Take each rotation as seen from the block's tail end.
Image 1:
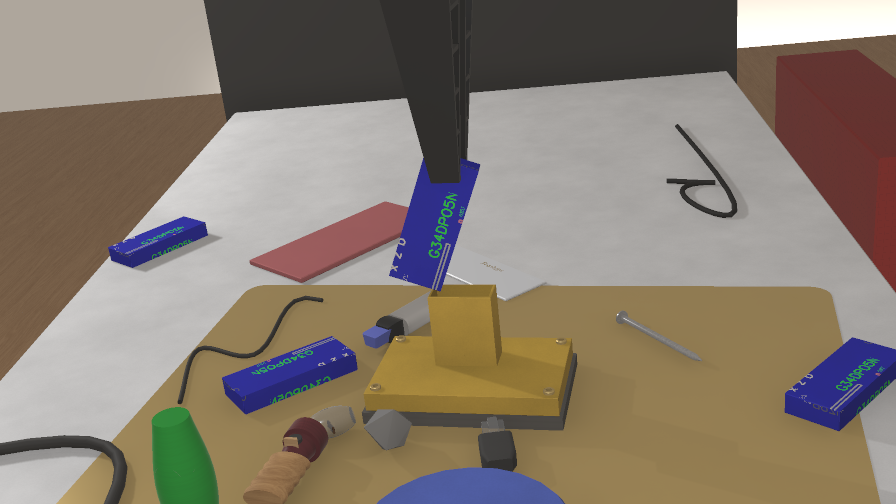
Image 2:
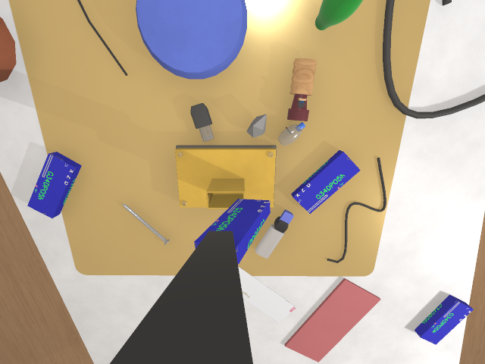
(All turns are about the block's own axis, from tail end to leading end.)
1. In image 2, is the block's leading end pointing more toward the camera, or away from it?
Away
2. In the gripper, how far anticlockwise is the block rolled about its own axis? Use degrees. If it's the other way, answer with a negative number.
6
